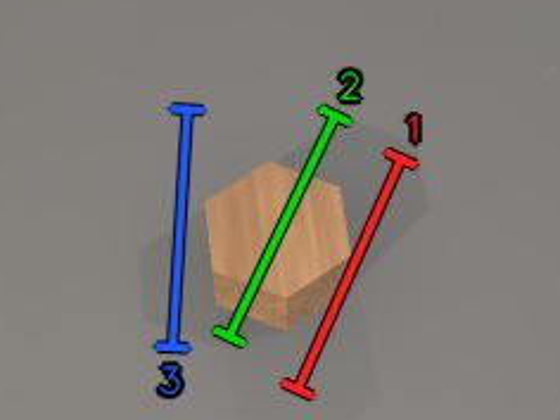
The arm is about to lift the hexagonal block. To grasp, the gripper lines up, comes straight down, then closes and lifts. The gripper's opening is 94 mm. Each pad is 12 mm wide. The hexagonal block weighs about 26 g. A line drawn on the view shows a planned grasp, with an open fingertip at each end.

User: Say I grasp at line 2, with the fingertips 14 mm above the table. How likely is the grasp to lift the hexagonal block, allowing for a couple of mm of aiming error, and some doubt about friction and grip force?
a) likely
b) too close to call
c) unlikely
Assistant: a
